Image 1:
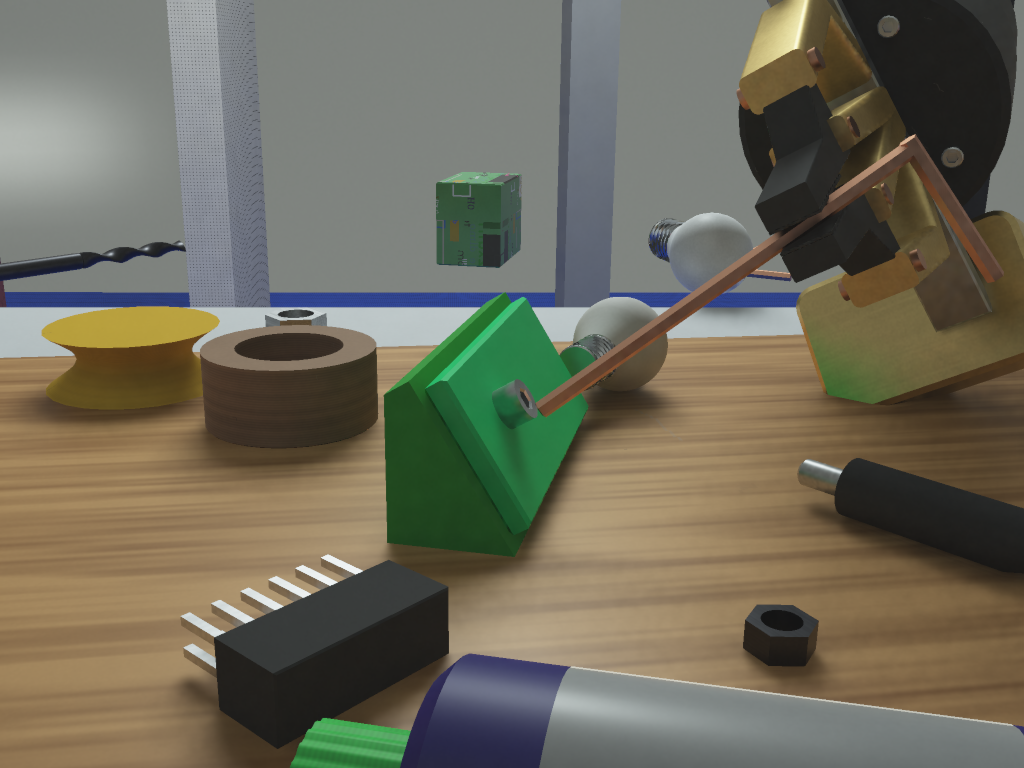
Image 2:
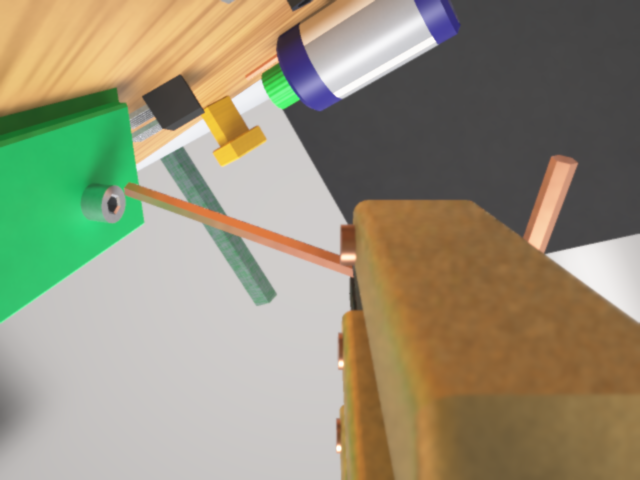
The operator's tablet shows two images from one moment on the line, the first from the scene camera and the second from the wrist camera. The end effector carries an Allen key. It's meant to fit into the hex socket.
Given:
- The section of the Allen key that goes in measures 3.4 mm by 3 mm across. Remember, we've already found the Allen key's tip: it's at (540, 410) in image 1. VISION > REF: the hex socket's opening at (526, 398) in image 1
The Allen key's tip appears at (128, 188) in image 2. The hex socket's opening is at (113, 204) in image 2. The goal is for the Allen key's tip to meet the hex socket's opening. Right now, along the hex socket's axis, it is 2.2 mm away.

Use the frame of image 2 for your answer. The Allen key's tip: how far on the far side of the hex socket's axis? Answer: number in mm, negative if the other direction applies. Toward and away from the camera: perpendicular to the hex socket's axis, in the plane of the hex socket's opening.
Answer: +1.5

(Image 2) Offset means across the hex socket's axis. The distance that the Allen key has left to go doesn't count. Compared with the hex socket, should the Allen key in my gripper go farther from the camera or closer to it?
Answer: It should go closer to the camera.

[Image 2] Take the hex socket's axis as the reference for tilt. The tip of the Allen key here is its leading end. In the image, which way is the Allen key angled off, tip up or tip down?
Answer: Tip up

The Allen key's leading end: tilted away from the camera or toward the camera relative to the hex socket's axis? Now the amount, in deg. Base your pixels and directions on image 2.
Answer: away, 8 degrees

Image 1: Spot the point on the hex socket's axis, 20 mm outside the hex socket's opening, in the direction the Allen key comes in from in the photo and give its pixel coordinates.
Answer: (617, 351)

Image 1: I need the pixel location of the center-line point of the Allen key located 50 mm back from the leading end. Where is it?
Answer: (763, 253)

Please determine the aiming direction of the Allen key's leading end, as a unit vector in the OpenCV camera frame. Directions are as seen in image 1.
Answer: [-0.80, 0.57, 0.15]

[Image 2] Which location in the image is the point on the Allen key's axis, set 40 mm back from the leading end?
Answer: (286, 244)

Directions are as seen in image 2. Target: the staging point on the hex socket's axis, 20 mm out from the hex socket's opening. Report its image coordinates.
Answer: (197, 215)

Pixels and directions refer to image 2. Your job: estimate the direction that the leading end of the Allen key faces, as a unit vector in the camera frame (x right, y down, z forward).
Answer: [-0.89, -0.30, 0.35]

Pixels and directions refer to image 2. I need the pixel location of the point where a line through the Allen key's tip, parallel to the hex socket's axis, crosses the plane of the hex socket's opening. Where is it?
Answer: (120, 187)

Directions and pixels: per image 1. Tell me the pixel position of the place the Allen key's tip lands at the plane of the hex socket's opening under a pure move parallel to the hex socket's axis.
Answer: (530, 415)

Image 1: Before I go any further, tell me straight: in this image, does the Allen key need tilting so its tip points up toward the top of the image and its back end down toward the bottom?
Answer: Yes

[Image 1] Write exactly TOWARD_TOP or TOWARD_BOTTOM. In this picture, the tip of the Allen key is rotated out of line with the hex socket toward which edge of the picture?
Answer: TOWARD_BOTTOM
